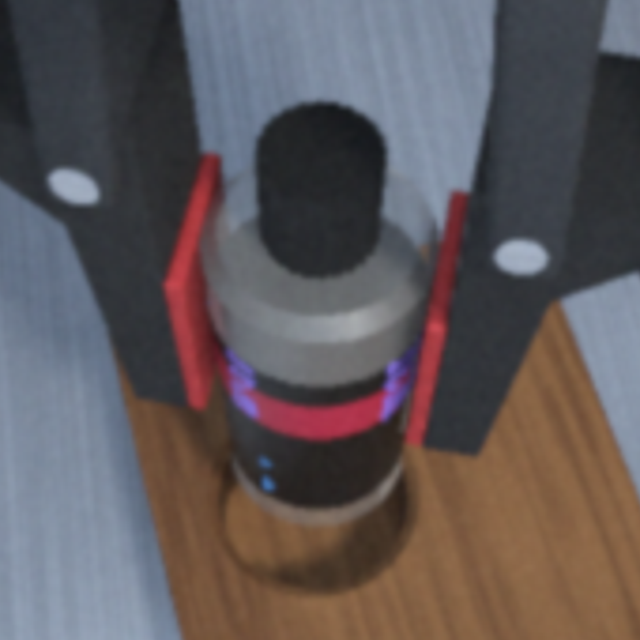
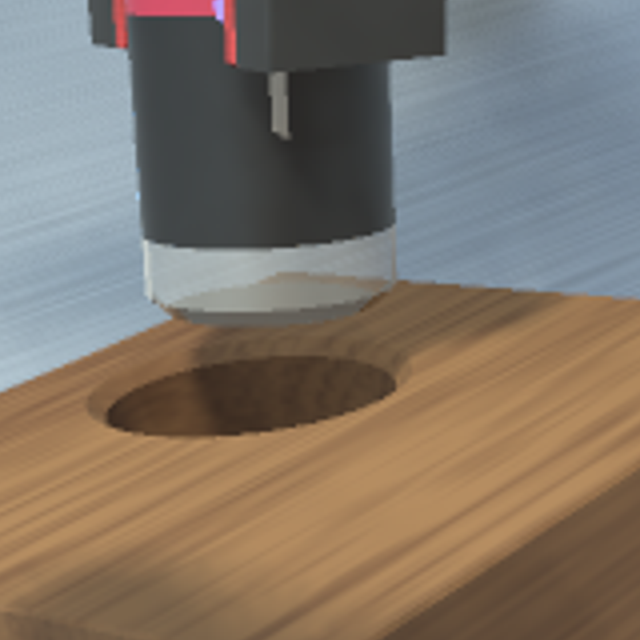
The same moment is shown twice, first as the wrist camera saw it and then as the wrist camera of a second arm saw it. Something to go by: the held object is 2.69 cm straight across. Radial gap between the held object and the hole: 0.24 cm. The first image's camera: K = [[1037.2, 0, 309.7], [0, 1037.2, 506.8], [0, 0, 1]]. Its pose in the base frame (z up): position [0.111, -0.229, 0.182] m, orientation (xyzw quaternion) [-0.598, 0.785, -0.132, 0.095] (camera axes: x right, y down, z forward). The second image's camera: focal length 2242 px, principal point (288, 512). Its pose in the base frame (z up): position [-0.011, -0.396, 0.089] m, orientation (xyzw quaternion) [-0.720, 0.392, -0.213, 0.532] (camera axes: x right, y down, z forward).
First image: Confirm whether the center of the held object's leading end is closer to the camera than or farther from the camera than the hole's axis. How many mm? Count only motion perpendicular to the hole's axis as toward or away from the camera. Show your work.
The first image: leading end at (317, 453), hole at (313, 493)
The second image: leading end at (272, 303), hole at (248, 383)
Let g be the gap along the axis, d the offset away from the first image's camera, and s the offset to the right in the first image
s ≈ 0.3 mm
In the first image it looks 6.5 mm out along the axis: 0.33 g + 0.94 d = 6.5
In the second image it looks 8.2 mm out along the axis: 0.96 g + 0.15 d - 0.24 s = 8.2
Solving: g = 8.0 mm, d = 4.1 mm
Final answer: Farther, 4.1 mm

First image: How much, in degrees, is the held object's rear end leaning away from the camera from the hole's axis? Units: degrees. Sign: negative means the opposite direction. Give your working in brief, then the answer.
Leading end at (317, 453)
50 mm back along its center line: (319, 260)
If it were straight, that would be at (324, 290)
The difference has a component of 30.8 px farther from the camera
At about 7.63 px/mm, that's 30.8 / 7.63 = 4.0 mm
Its rear end leans asin(4.0 / 50) = 5° that way, so its leading end points closer to the camera
Final answer: 5
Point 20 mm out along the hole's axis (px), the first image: (315, 448)
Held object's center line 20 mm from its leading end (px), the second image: (262, 116)
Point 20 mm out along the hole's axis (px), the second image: (226, 201)
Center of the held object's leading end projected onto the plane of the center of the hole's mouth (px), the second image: (281, 374)
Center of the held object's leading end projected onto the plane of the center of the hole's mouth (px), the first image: (316, 470)
